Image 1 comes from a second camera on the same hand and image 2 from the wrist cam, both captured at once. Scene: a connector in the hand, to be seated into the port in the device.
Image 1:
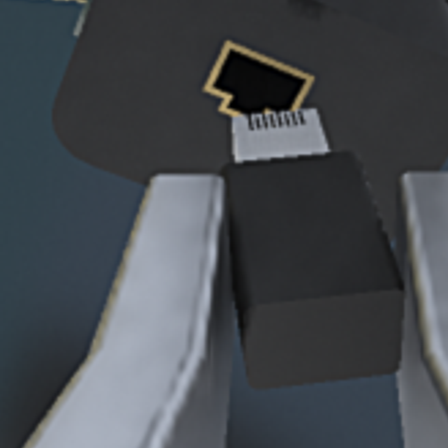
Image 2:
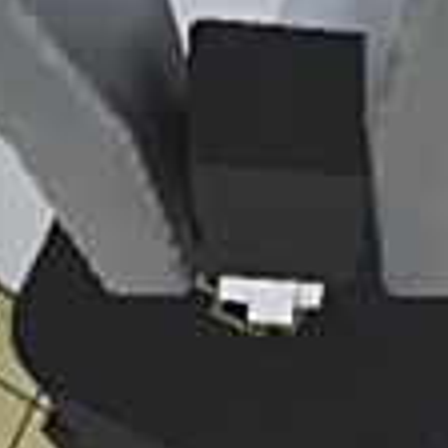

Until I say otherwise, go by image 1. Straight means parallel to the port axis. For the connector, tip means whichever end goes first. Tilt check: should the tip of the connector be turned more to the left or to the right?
right
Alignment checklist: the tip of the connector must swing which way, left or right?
right
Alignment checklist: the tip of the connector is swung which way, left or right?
left
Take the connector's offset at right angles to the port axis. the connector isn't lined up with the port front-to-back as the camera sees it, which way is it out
back, away from the camera
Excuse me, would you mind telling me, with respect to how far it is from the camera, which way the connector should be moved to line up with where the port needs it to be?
Nearer the camera
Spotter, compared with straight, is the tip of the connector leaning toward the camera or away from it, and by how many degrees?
Toward the camera, 2°
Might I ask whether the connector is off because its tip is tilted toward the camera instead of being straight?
Yes
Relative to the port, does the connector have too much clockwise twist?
No.
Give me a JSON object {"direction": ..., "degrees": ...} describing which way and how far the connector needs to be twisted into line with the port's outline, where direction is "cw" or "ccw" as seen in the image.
{"direction": "cw", "degrees": 26}
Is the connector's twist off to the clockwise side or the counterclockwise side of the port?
counterclockwise
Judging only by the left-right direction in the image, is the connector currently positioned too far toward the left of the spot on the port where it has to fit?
No
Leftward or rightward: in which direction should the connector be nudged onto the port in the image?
Leftward
